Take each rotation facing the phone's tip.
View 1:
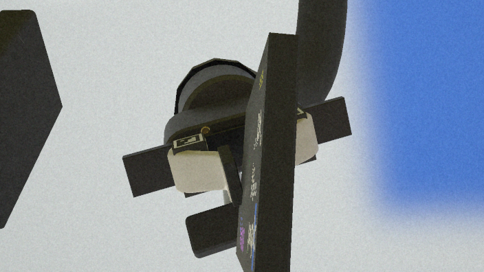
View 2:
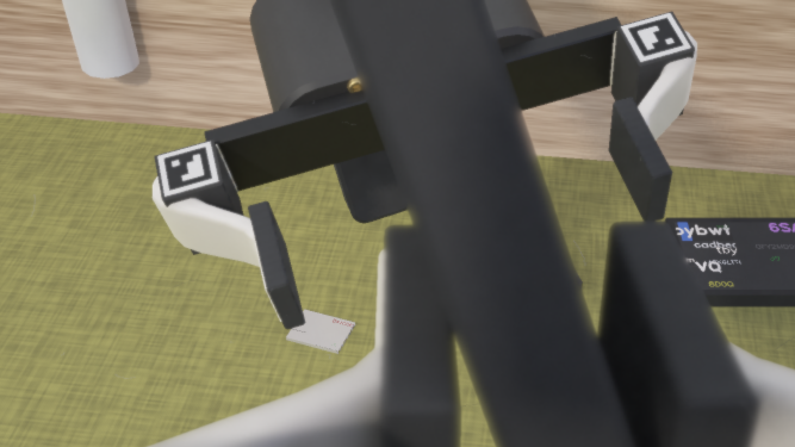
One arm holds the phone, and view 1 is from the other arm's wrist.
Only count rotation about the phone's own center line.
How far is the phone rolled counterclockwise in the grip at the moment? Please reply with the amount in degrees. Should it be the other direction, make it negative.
-19

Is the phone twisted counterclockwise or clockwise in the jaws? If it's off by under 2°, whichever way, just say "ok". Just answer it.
clockwise
